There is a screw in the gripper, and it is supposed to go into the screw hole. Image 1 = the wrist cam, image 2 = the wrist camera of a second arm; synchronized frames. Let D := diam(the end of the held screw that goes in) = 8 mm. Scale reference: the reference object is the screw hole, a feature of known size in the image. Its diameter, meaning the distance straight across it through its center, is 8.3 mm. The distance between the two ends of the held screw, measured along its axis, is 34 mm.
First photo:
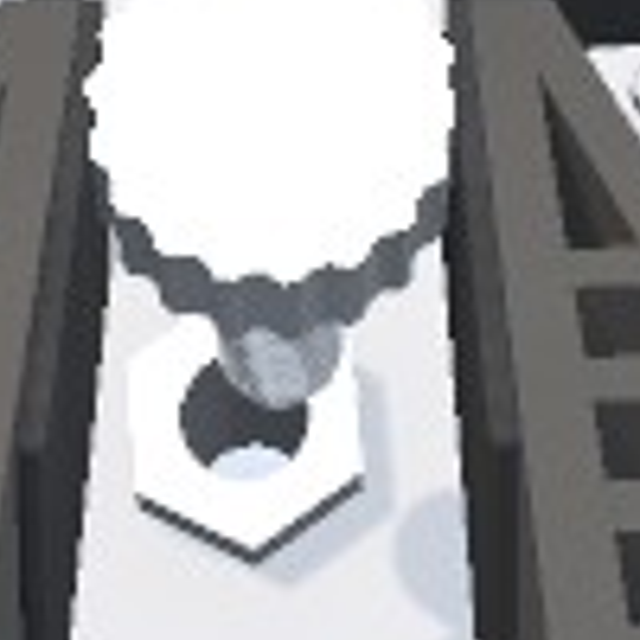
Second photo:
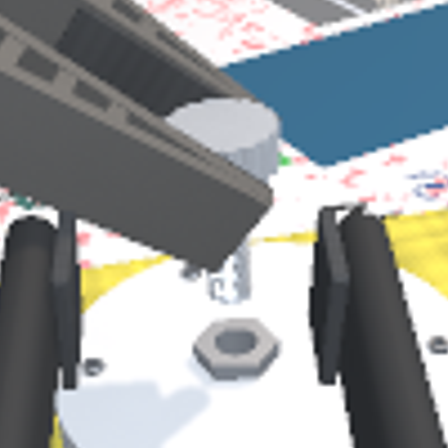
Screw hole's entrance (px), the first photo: (244, 415)
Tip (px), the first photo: (279, 342)
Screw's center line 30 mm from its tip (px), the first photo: (273, 132)
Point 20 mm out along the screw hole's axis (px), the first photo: (232, 297)
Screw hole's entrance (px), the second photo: (235, 341)
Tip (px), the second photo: (230, 293)
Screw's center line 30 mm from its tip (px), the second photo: (221, 146)
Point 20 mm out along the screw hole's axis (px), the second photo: (230, 253)
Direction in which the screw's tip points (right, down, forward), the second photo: [0.08, 0.82, 0.57]
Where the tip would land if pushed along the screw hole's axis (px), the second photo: (234, 350)
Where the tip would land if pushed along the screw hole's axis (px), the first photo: (285, 416)

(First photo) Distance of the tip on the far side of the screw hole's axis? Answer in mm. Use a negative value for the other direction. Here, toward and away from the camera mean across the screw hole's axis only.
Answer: -0.4

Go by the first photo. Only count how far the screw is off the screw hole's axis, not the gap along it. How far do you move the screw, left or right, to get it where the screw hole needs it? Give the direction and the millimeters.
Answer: 2.6 mm left

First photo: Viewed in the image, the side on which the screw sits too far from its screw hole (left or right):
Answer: Right

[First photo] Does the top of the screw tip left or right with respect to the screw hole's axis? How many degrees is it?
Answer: Right, 1 degree
